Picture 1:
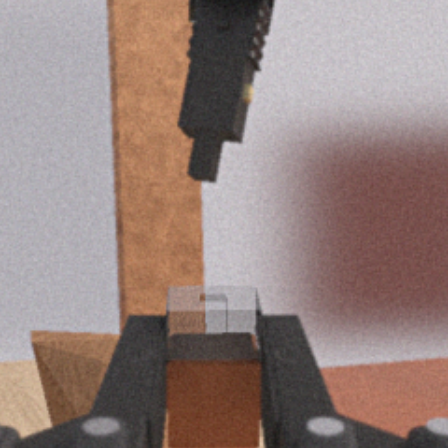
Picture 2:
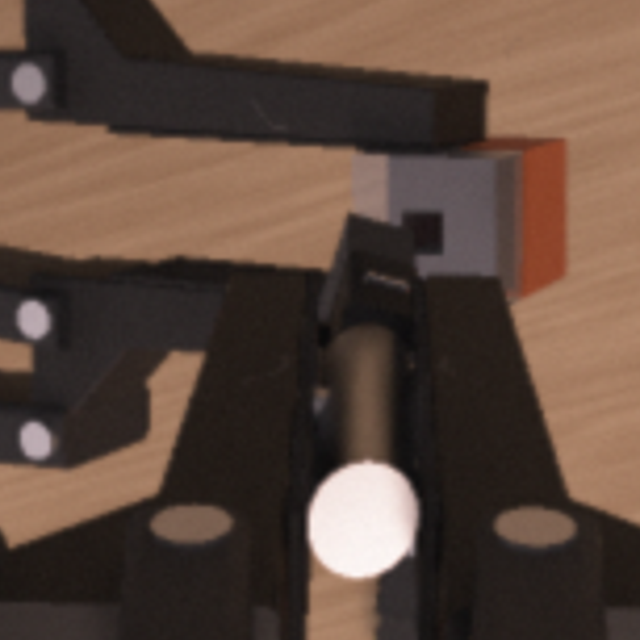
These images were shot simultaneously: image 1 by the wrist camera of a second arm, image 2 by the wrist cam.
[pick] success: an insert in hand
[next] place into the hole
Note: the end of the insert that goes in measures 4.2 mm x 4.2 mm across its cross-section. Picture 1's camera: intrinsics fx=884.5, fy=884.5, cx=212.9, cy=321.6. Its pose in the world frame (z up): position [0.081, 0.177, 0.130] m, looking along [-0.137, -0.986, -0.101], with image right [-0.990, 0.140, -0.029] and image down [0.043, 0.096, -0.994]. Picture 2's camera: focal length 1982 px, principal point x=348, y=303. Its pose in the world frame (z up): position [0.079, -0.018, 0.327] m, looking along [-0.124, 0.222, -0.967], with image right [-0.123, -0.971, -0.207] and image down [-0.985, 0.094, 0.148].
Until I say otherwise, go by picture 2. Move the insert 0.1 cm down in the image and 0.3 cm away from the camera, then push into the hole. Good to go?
Not yet. Tilt the insert's tail end 18° up in the image and 17° away from the camera, pivoting on its tip. Turn it 19° counterclockwise, as seen from its tail end. Then make that move, and push it straight in.
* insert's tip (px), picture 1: x=201, y=178
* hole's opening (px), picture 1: x=213, y=297
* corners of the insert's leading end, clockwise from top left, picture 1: x=186, y=173, x=209, y=176, x=216, y=183, x=193, y=180
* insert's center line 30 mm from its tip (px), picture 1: x=232, y=16
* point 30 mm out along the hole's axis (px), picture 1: x=212, y=127
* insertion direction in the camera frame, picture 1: [0.00, 0.96, 0.29]
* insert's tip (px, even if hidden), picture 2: x=365, y=242
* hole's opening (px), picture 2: x=422, y=233
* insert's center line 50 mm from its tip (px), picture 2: x=363, y=465
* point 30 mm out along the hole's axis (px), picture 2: x=307, y=275
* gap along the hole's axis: 2.1 cm
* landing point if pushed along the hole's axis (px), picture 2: x=441, y=216
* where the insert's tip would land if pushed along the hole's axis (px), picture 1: x=202, y=294
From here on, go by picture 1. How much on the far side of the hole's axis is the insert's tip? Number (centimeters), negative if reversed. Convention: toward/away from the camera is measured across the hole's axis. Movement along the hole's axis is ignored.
0.2
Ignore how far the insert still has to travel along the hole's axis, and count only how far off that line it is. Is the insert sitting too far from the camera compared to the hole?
Yes
